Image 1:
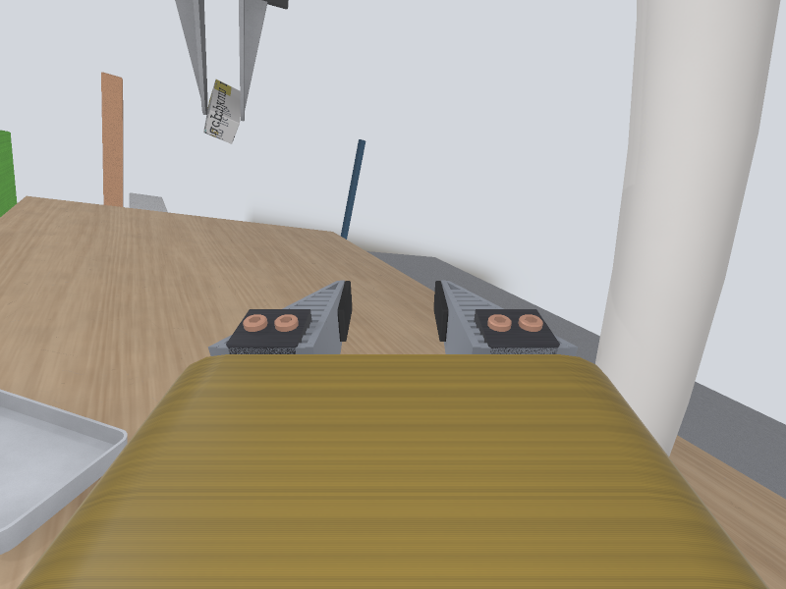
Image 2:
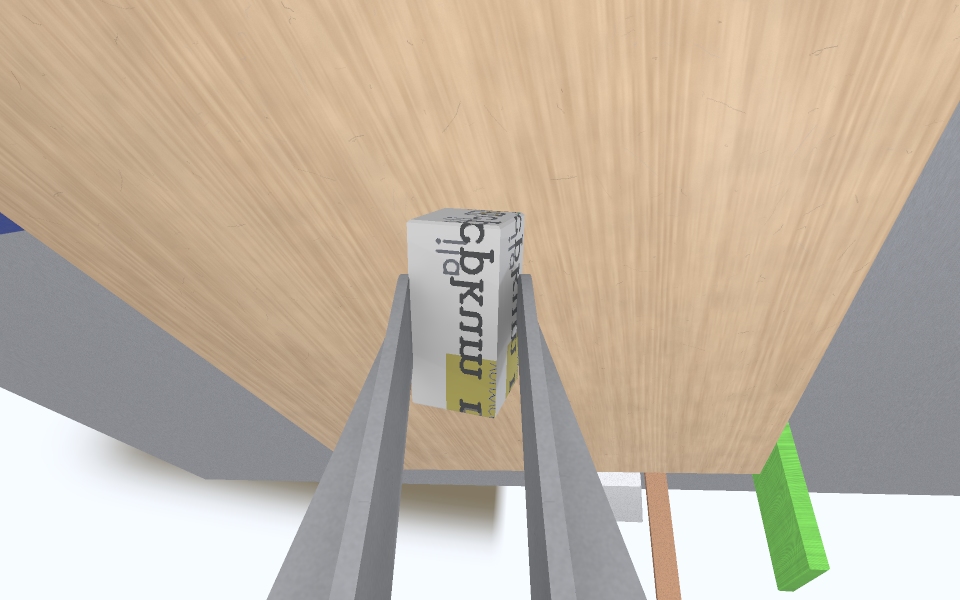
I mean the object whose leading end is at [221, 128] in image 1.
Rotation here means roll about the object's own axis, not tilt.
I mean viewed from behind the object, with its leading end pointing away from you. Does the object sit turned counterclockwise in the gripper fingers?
yes
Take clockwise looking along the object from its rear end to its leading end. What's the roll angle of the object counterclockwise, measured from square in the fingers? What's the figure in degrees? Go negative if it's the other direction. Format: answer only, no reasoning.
18
